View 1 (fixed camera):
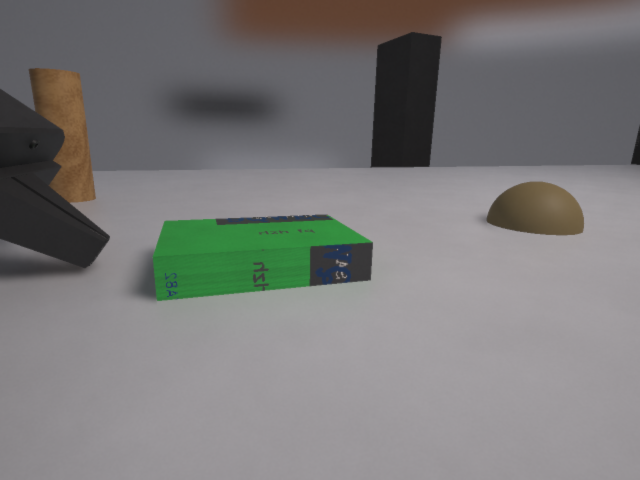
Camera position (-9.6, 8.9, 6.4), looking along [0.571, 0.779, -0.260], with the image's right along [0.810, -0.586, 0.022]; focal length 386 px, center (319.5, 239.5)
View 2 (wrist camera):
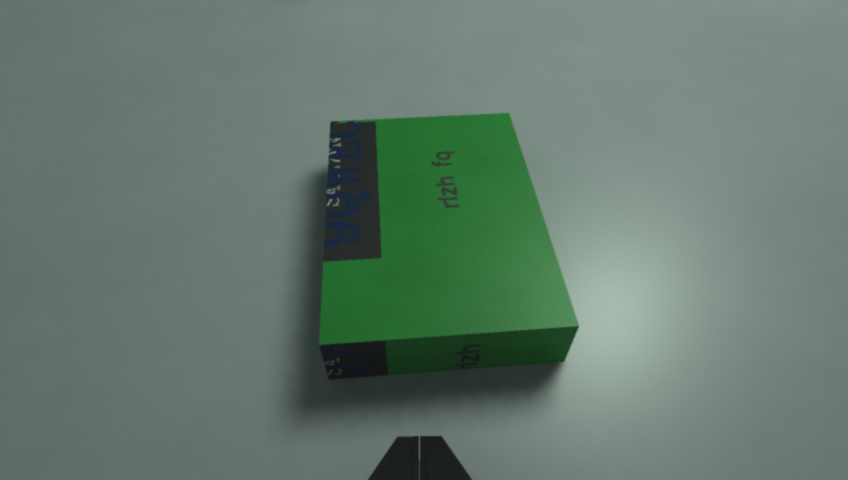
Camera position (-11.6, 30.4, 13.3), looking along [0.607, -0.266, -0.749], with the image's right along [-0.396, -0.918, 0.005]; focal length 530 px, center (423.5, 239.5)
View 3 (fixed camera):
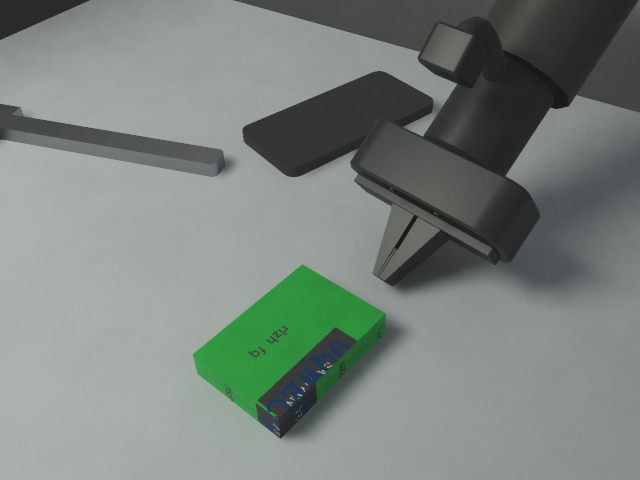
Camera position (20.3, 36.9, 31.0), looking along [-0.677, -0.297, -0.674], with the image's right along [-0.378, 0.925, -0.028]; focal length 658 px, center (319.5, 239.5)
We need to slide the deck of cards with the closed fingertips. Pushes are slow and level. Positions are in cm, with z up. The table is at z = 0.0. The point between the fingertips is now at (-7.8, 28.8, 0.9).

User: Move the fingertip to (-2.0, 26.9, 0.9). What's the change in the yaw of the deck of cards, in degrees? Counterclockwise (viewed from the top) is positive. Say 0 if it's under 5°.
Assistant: -11
